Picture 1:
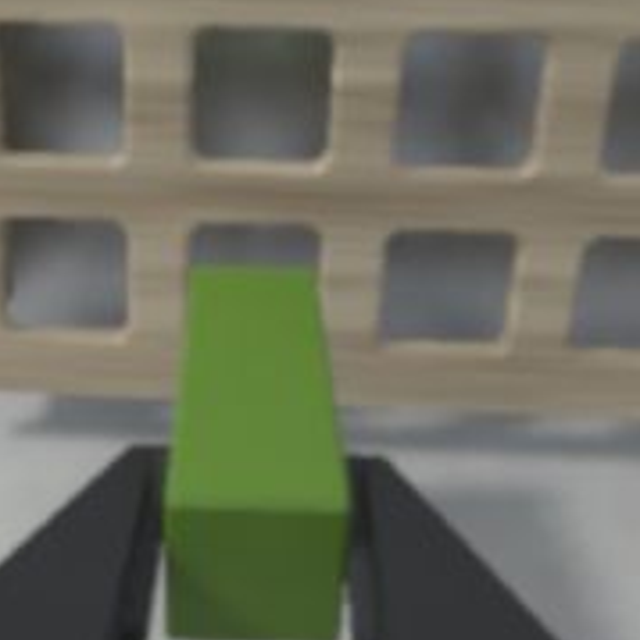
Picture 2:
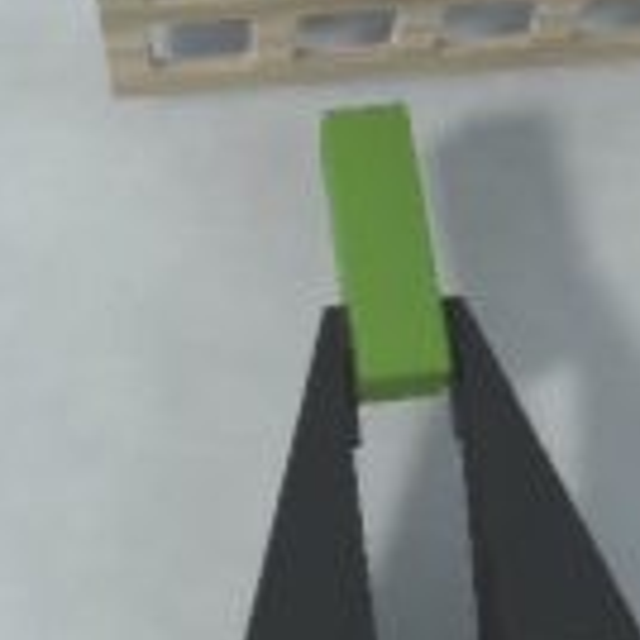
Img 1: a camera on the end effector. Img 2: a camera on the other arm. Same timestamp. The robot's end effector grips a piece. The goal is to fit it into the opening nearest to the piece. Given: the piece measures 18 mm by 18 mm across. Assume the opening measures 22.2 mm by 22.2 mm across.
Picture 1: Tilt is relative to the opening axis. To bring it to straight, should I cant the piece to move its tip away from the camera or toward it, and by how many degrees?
Tip toward the camera, 2°

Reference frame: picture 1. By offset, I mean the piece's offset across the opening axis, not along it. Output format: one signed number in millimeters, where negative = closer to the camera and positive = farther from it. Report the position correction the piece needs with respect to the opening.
6.2

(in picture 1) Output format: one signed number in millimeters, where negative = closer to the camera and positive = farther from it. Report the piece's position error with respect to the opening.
-6.2
